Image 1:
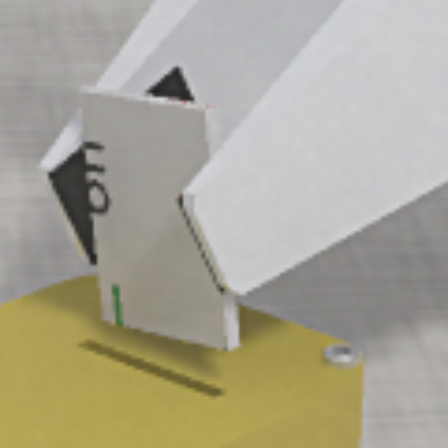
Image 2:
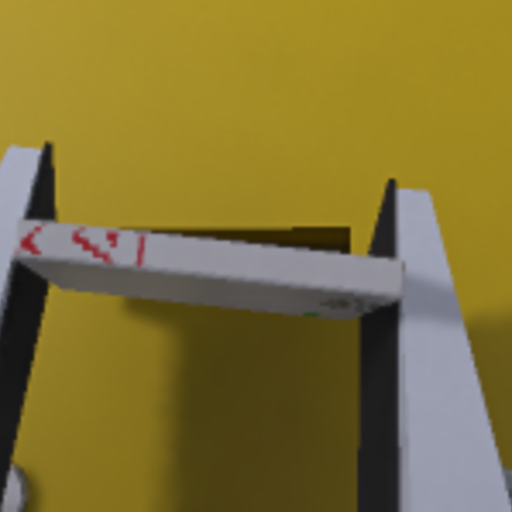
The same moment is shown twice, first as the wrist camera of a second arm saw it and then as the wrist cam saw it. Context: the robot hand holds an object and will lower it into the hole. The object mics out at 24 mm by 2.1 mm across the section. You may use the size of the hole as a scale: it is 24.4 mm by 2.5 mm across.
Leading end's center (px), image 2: [206, 291]
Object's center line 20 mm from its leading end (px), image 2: [208, 272]
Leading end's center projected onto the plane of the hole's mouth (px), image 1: [170, 358]
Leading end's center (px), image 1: [170, 334]
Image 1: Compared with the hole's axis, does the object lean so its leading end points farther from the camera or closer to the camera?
Closer
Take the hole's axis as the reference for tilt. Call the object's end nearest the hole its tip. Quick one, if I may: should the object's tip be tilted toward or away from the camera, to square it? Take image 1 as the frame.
Away
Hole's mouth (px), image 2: [211, 243]
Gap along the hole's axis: 0.35 cm
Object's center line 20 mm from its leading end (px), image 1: [155, 187]
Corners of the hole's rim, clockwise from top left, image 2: [76, 228], [350, 227], [350, 259], [74, 259]
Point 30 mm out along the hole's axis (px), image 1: [152, 151]
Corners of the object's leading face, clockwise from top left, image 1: [103, 322], [115, 318], [240, 347], [228, 351]
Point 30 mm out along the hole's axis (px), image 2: [149, 198]
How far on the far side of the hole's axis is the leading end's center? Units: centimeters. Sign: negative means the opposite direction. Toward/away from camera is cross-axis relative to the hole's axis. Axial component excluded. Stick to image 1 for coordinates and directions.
0.30
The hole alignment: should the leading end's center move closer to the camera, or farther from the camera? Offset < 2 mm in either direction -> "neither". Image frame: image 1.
Closer
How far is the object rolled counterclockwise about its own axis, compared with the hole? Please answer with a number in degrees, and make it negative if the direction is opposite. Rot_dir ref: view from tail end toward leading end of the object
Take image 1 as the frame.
-5
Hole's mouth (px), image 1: [150, 368]
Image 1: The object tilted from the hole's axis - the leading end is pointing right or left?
Right
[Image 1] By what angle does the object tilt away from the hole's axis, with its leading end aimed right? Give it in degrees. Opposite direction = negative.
6
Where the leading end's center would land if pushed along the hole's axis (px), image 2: [211, 293]
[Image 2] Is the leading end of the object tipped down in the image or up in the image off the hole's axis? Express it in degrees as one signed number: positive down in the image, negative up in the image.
0
